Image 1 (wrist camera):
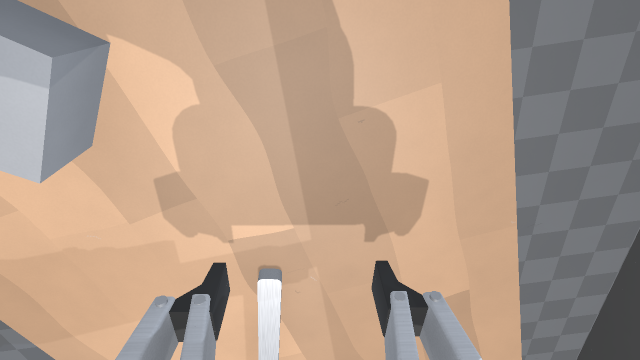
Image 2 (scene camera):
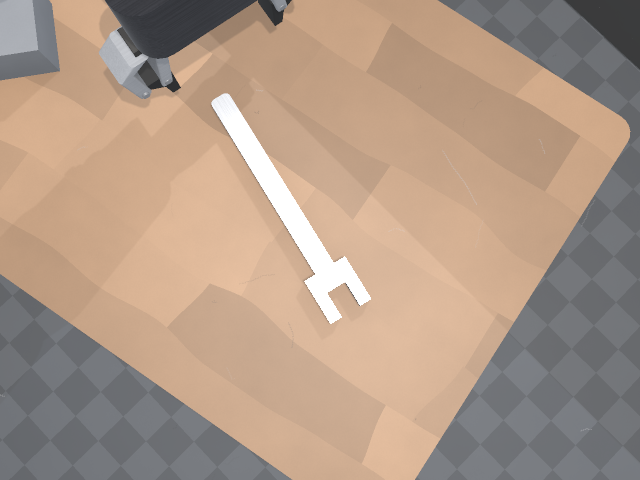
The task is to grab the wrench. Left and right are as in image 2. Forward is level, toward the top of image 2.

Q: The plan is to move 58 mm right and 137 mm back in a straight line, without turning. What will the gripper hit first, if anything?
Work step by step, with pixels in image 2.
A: Path of the gripper's tip: [219, 44] to [312, 261]
Height above the table: 25 mm to 25 mm
Nothing is in the way.
Answer: Nothing
